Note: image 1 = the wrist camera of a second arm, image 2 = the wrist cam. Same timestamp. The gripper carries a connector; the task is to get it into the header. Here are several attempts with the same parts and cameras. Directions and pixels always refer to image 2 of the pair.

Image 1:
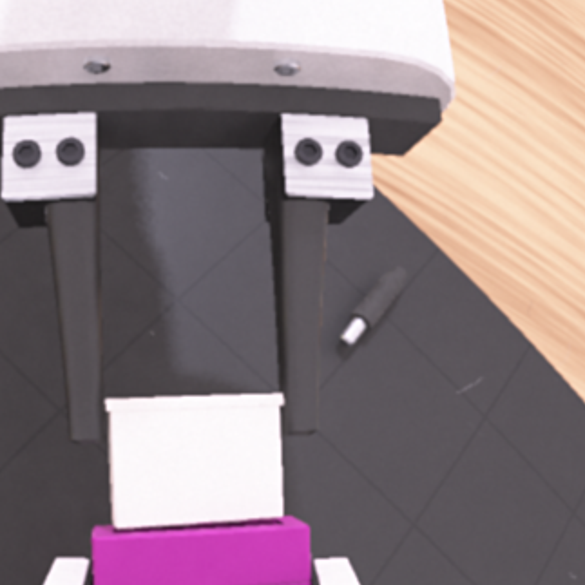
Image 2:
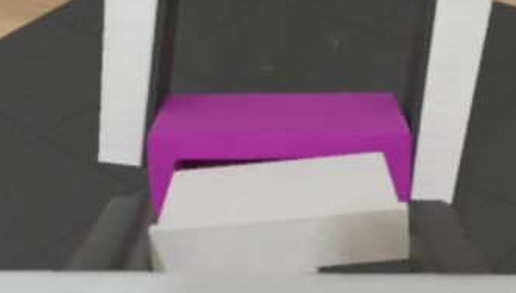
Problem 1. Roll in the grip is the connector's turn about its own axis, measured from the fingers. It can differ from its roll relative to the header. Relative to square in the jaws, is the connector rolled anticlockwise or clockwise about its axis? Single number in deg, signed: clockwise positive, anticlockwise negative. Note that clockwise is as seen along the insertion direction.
-6
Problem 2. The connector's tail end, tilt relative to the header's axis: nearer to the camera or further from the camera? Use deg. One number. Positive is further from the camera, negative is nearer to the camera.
0
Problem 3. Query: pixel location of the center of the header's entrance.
(279, 179)
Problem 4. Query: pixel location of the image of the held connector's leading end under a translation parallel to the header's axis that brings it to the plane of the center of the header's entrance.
(279, 179)

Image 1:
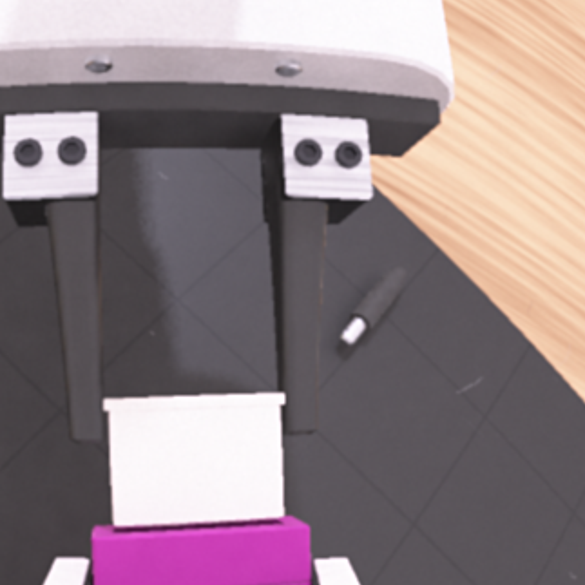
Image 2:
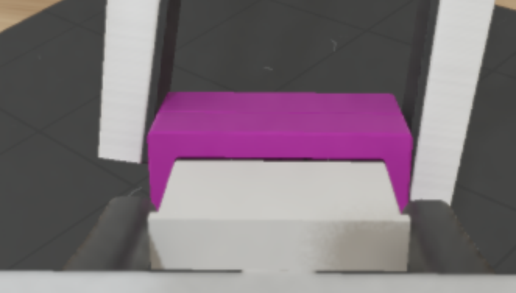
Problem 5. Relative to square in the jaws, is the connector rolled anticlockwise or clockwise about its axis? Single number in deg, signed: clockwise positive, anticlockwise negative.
0
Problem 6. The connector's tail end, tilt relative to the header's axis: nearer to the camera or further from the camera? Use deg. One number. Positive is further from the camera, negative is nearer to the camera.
0
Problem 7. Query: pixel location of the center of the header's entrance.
(279, 179)
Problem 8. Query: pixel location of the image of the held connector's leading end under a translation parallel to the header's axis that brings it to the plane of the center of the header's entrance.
(279, 179)

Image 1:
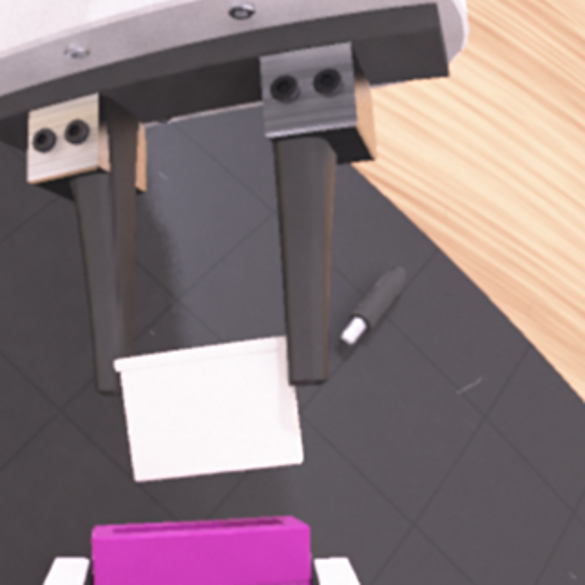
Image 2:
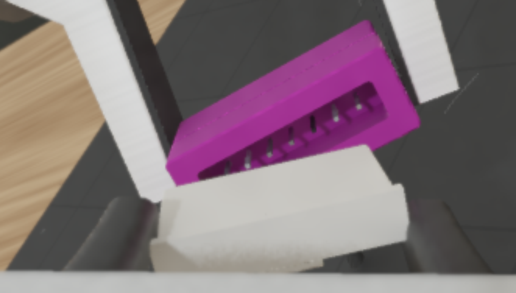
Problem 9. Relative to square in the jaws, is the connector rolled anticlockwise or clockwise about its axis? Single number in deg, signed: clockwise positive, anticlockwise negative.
-12
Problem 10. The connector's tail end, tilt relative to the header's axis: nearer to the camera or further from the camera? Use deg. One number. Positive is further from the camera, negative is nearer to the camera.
-3
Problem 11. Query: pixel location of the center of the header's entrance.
(291, 145)
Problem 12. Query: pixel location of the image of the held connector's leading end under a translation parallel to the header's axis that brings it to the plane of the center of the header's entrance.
(270, 164)
